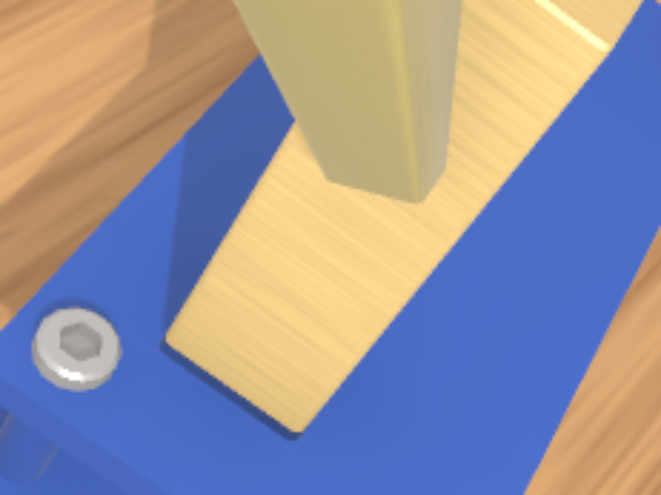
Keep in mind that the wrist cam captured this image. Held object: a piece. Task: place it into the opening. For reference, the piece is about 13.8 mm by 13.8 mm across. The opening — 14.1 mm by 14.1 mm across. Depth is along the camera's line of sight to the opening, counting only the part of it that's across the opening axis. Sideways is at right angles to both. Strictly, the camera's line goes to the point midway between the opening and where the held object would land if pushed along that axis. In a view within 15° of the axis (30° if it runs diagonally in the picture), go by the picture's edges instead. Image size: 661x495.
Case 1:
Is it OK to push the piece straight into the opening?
Yes. It's lined up and straight, so guide it straight in.
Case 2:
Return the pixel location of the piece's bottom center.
(269, 336)
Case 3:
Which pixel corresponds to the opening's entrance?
(266, 341)
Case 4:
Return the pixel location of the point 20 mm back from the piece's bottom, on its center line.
(361, 205)
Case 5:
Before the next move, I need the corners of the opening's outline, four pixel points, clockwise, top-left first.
(239, 244), (368, 336), (294, 445), (154, 347)
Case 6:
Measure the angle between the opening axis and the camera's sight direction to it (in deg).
36.5°
